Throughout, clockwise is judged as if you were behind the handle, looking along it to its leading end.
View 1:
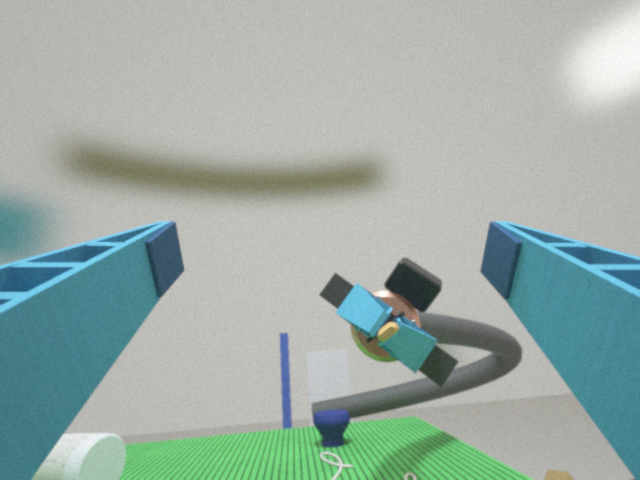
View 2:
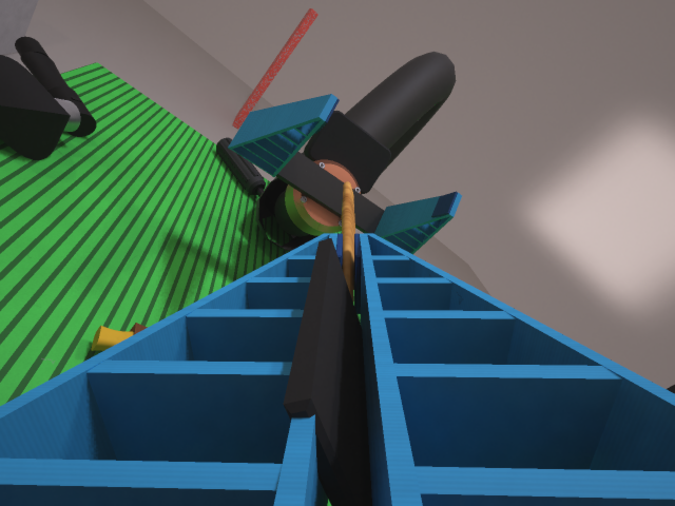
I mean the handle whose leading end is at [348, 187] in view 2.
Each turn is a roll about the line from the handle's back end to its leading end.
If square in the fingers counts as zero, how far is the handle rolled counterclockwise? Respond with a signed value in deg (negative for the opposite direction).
+17
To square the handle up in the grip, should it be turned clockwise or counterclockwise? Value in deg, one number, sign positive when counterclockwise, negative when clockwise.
-17
